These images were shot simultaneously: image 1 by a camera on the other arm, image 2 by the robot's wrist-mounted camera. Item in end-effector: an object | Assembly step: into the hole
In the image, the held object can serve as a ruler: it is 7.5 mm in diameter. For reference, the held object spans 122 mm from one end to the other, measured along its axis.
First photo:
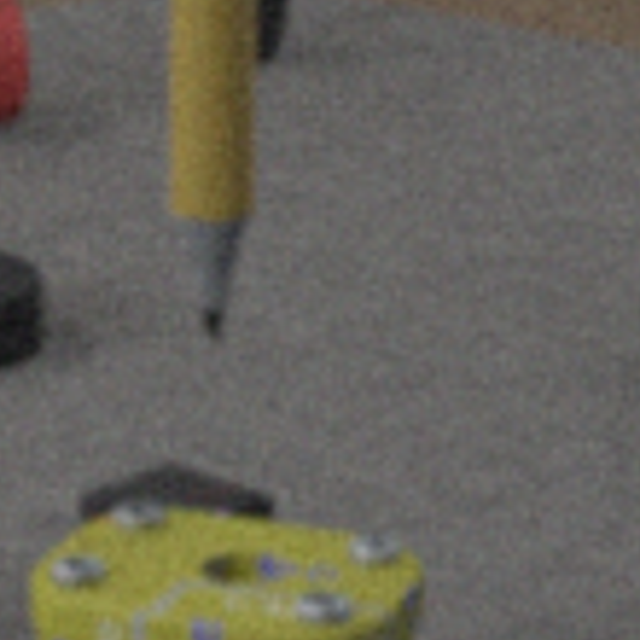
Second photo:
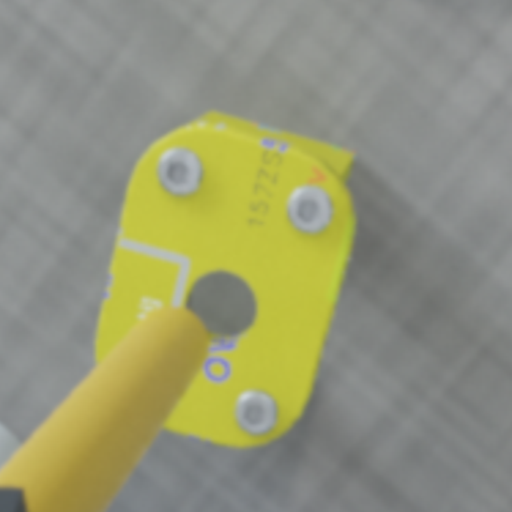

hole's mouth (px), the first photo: (245, 568)
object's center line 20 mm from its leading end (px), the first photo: (213, 120)
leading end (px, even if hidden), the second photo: (191, 319)
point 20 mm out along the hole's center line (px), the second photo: (193, 345)

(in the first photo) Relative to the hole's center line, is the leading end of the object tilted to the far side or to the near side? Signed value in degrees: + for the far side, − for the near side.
0
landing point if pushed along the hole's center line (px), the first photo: (212, 566)

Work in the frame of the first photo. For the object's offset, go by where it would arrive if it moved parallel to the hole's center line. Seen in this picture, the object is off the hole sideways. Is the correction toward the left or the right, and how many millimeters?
Toward the right, 3.1 mm
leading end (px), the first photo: (212, 338)
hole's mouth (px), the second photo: (221, 307)
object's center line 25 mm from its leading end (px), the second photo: (146, 376)

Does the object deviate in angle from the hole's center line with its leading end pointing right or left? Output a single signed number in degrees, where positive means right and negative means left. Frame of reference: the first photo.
0

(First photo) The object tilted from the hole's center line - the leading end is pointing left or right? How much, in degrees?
0 degrees
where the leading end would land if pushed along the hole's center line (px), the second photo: (223, 280)
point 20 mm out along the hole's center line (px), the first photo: (246, 364)
